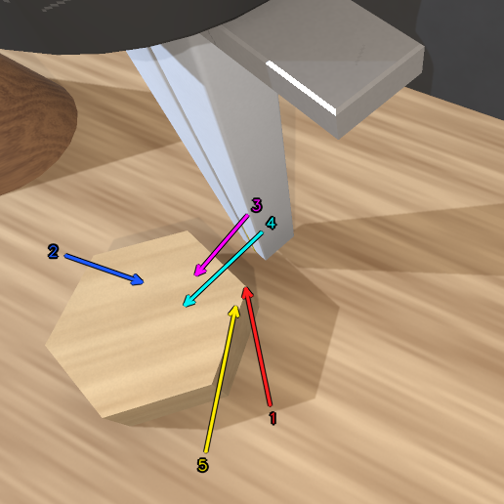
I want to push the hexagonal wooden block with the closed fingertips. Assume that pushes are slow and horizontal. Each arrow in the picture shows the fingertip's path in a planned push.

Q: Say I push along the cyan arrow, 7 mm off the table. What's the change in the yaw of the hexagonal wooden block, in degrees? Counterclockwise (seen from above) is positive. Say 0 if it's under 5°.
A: 0
